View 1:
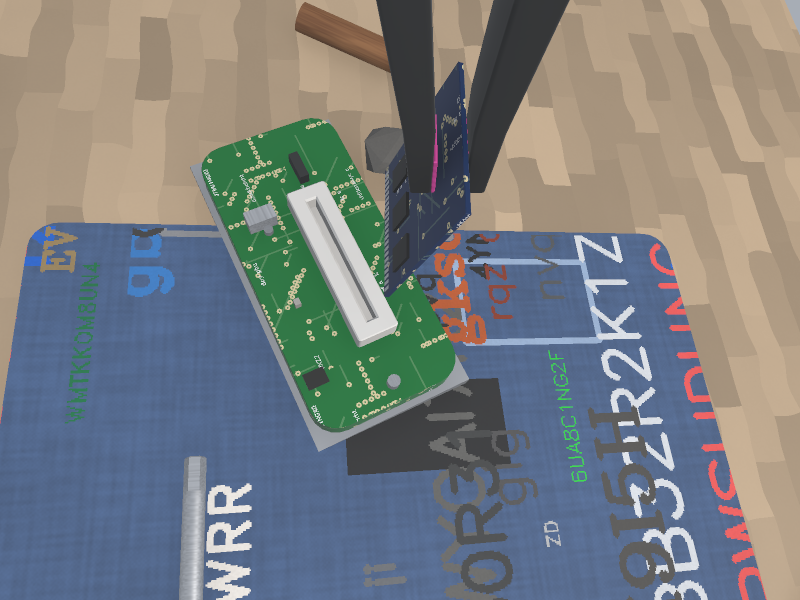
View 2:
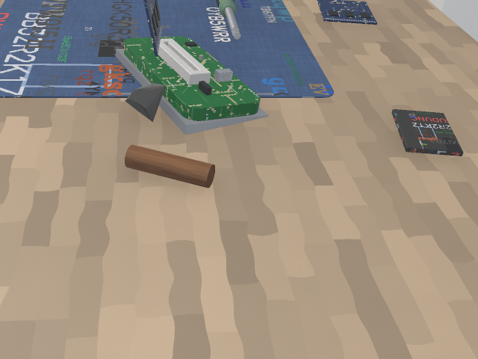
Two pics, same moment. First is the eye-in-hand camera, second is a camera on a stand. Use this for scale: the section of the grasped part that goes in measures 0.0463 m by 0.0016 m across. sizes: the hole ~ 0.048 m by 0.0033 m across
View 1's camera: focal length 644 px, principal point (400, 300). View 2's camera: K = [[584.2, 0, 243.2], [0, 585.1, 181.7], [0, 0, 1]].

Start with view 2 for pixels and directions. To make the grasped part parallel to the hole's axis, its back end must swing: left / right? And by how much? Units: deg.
right, 15 deg
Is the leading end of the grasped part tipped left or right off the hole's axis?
right
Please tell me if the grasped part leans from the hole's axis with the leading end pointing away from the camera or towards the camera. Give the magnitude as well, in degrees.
0 deg
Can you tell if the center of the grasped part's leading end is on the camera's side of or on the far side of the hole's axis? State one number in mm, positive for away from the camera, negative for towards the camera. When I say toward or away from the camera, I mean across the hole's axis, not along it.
-5
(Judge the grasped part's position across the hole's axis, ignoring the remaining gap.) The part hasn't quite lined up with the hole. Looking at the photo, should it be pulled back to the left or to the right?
It should be pulled back to the right.
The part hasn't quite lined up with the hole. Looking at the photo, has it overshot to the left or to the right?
It has overshot to the left.
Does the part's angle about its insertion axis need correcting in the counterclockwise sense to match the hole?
Yes.
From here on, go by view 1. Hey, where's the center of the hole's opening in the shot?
(340, 256)
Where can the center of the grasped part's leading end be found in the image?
(386, 232)
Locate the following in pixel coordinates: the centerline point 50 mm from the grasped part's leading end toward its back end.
(453, 147)
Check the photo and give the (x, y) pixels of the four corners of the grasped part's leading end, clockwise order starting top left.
(384, 172), (389, 173), (388, 296), (383, 295)
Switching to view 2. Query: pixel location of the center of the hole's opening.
(181, 55)
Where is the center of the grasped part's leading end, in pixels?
(158, 42)
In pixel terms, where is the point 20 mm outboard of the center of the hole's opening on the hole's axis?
(184, 25)
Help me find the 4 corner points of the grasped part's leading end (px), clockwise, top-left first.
(159, 30), (162, 30), (157, 55), (155, 56)
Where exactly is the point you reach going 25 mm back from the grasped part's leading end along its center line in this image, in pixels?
(150, 2)
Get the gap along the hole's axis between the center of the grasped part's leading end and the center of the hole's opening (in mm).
9 mm
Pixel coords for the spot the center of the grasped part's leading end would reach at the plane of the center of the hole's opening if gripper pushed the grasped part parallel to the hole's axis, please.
(157, 55)
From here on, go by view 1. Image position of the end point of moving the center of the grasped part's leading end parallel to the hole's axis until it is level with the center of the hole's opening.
(384, 243)
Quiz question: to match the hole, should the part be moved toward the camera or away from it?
Toward it
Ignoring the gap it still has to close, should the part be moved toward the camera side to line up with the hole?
Yes
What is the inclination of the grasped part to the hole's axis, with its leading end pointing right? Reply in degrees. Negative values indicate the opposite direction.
-15
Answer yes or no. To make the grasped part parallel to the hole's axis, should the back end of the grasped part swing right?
no
